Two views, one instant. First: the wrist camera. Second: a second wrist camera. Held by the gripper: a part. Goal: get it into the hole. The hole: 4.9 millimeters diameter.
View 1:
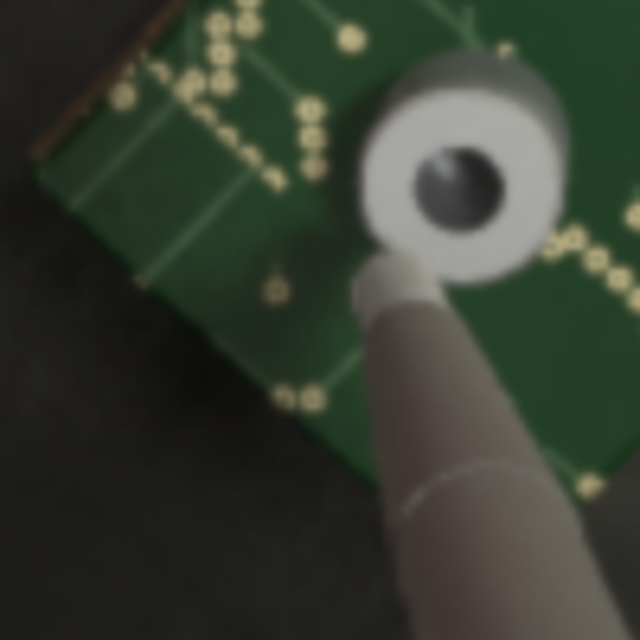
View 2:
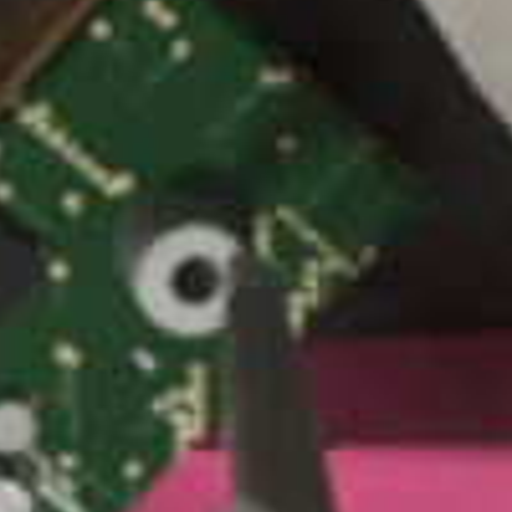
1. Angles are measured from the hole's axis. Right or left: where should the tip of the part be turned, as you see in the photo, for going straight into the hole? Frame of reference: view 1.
right

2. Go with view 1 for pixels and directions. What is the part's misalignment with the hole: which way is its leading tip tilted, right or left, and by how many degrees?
Left, 10 degrees

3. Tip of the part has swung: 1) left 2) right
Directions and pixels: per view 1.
1

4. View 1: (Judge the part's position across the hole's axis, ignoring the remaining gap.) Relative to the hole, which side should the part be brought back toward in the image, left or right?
Right

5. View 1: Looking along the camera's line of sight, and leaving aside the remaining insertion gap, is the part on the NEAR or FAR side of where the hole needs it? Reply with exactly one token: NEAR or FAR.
FAR

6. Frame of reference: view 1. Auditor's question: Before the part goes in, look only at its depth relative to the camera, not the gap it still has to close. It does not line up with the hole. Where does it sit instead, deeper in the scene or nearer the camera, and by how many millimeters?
Deeper in the scene, 4.1 mm

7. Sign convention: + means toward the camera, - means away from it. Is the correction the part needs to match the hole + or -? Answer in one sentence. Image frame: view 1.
The correction is +.
